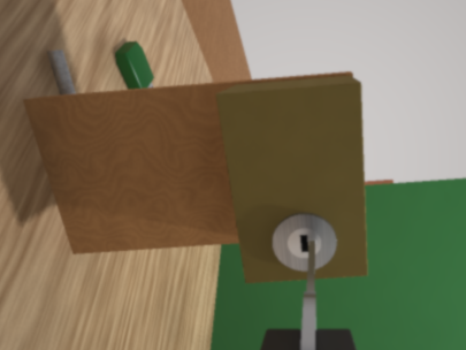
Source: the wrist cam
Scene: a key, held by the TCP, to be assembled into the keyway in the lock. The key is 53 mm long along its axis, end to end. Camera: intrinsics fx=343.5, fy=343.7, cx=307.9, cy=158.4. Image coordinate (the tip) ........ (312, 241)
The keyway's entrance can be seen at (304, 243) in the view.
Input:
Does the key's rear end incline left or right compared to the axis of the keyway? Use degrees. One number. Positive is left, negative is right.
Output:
1.4
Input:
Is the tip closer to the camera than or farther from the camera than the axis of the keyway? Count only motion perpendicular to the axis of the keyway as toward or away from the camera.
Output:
Closer
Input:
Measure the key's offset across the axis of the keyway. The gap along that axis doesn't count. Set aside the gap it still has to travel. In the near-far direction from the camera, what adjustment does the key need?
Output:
Move it farther from the camera.
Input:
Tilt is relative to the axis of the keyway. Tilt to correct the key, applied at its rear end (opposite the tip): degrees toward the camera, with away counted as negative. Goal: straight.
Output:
11.3°
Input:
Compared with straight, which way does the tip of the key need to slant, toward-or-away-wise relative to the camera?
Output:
Away from the camera
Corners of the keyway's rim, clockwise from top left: (299, 234), (307, 234), (309, 251), (301, 252)
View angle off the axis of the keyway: 31.2°
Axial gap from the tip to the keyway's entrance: 0.2 cm
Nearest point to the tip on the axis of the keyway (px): (304, 246)
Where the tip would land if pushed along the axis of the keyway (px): (312, 238)
